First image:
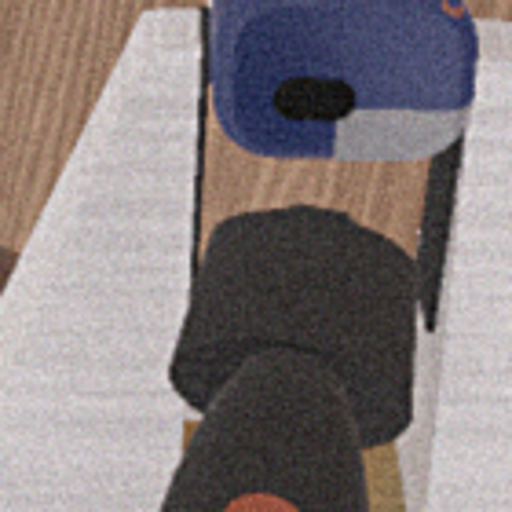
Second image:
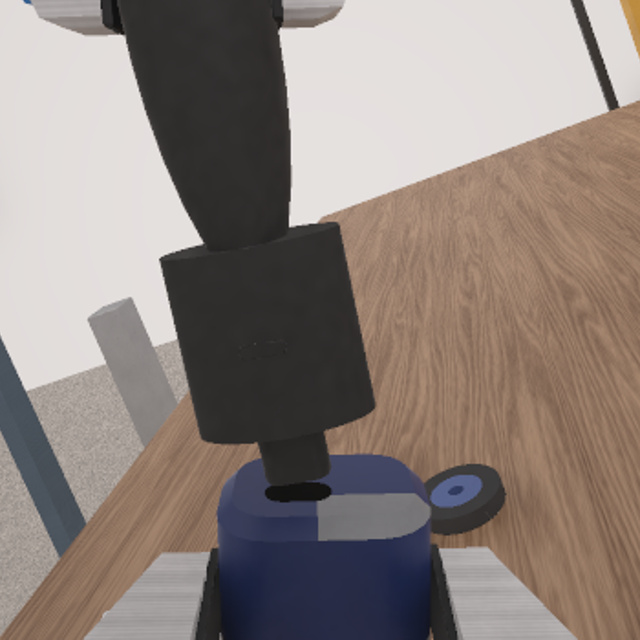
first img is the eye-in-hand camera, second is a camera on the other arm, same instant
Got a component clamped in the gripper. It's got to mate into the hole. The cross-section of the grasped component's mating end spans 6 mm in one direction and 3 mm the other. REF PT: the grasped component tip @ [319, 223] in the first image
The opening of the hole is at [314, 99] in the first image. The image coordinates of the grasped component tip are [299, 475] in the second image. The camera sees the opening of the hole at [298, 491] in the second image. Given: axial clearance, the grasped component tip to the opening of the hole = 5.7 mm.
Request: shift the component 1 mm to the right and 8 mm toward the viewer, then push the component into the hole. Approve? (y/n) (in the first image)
No. Swing the component's rear end 10 degrees to the right and 3 degrees away from the viewer, pivoting on its tip. Twist it 5 degrees anticlockwise, as seen from its rear end. Then make that move, and guide it straight in.
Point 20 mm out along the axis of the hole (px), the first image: [340, 233]
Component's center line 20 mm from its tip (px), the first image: [291, 379]
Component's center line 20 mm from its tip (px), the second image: [252, 258]
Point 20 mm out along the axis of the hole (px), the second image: [293, 296]
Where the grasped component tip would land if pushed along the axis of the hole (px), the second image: [300, 535]
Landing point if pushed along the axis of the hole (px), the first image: [313, 186]
